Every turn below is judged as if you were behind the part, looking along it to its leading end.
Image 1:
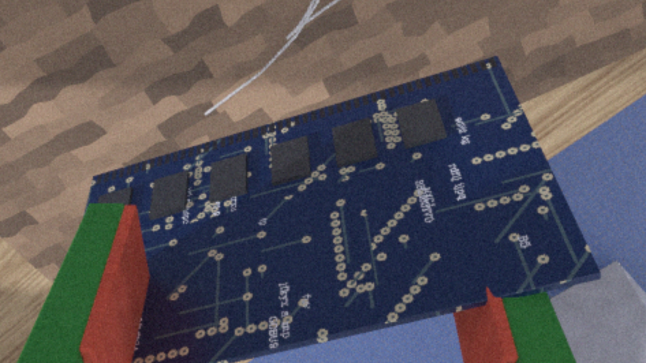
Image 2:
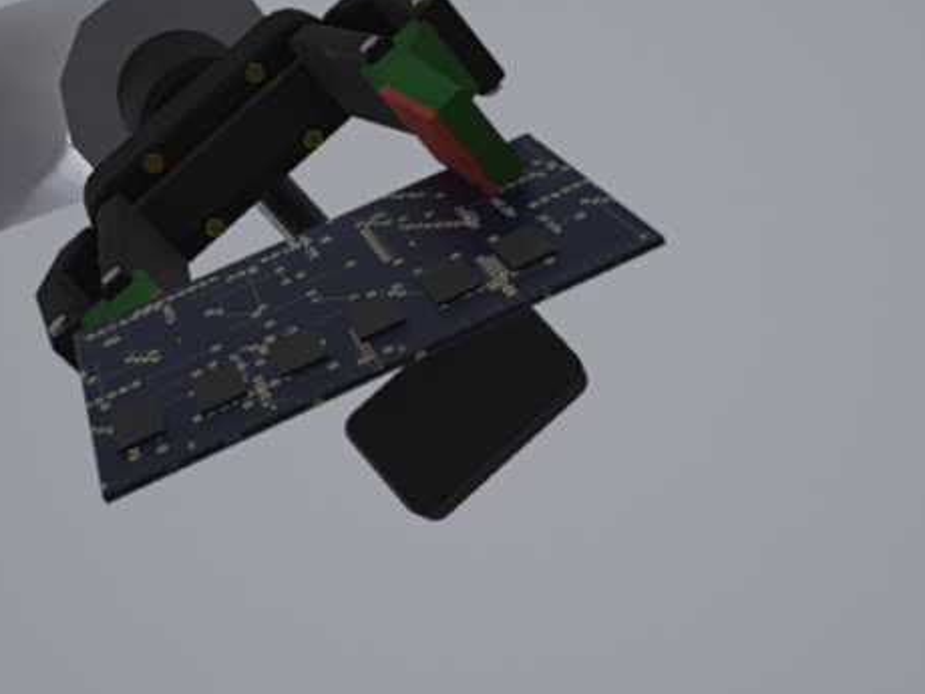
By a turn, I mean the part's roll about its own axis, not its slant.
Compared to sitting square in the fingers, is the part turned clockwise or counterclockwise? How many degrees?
counterclockwise, 18°
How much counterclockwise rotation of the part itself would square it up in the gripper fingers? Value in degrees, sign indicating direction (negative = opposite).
-18
